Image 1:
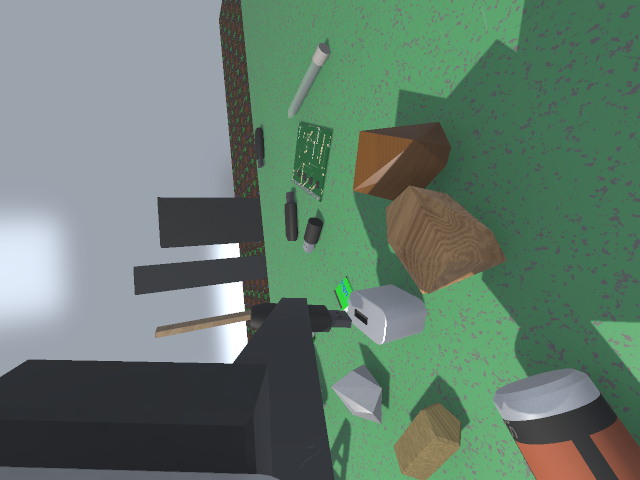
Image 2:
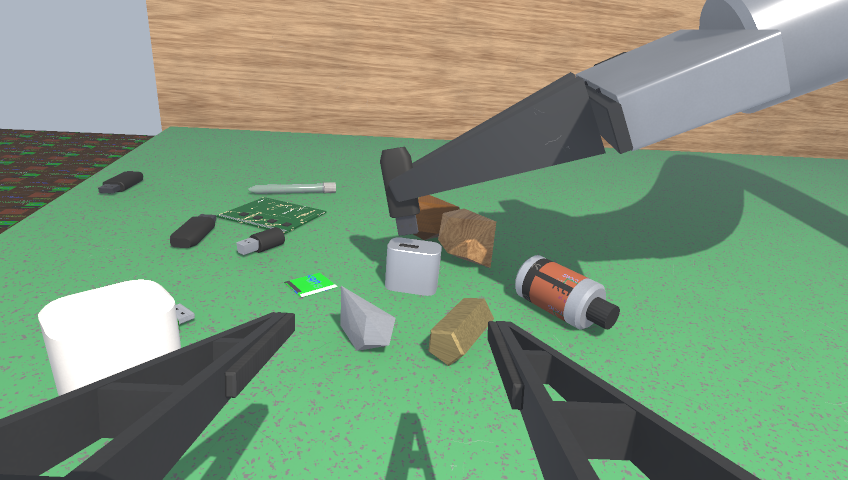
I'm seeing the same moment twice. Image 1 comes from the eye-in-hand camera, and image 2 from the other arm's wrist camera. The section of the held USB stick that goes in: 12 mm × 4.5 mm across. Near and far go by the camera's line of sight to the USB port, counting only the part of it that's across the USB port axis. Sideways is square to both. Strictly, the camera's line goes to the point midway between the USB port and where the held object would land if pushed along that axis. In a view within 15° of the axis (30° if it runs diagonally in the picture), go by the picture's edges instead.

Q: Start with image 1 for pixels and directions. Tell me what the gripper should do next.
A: Swing the held USB stick's tail end 13 deg toward the bottom of the picture and 10 deg to the near side, pivoting on its tip. Move the held USB stick 0.8 mm to the near side. Then slide it straight in.
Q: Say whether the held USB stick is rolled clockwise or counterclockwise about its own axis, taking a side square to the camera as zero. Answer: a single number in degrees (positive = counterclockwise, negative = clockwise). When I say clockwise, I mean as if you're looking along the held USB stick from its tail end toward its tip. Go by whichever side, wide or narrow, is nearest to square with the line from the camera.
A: -26
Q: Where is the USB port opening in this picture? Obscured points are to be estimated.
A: [360, 316]
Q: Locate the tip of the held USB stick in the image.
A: [347, 318]
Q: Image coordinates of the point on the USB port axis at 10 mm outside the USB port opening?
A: [345, 320]
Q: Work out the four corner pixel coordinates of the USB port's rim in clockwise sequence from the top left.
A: [354, 308], [367, 317], [367, 325], [354, 315]
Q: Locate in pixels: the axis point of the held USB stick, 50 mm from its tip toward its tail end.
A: [255, 316]
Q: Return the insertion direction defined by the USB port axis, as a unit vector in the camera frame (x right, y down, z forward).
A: [0.89, -0.06, 0.46]
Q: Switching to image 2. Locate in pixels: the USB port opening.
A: [409, 245]
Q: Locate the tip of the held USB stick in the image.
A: [408, 233]
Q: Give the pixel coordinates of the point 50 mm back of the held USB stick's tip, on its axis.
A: [394, 152]
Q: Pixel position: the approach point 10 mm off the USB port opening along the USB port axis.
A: [410, 231]
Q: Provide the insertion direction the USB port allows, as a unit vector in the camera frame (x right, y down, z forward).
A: [-0.09, 0.92, 0.38]
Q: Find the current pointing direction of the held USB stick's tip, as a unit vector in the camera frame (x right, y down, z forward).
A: [0.16, 0.96, 0.25]
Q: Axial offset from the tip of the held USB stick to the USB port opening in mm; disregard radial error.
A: 8.0 mm
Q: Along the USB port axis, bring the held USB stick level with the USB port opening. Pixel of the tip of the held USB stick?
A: [407, 245]
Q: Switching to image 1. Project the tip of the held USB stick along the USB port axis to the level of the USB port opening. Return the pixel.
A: [359, 316]
